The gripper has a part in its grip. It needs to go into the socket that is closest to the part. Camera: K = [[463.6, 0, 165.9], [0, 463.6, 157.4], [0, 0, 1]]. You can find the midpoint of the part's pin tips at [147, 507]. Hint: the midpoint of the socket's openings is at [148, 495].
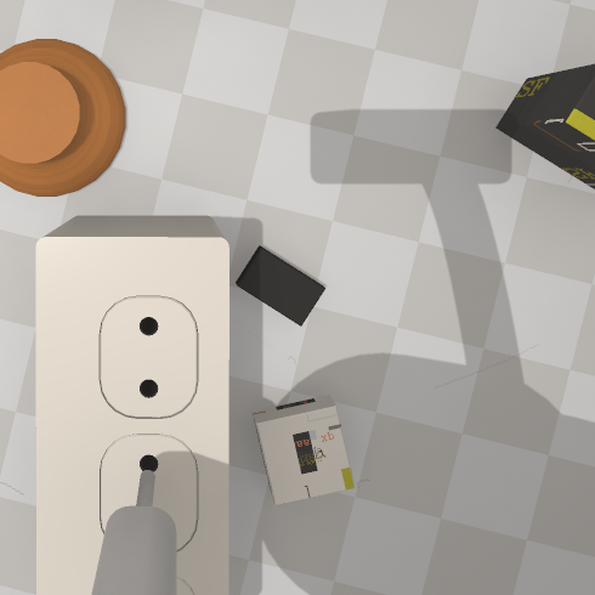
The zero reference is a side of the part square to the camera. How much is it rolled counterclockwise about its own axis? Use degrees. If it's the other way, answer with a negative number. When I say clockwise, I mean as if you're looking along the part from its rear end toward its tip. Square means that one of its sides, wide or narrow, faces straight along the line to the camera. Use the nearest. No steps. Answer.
+6

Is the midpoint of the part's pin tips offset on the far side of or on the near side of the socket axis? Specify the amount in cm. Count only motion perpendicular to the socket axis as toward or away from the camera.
0.0 cm

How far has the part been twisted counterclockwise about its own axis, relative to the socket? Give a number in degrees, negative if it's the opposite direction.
0
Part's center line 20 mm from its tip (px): [141, 570]
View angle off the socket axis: 37°
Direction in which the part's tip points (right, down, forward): [0.05, -0.02, 1.00]
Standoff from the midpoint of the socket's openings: 0.5 cm
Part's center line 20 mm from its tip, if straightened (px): [143, 568]
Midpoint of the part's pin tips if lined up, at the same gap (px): [147, 508]
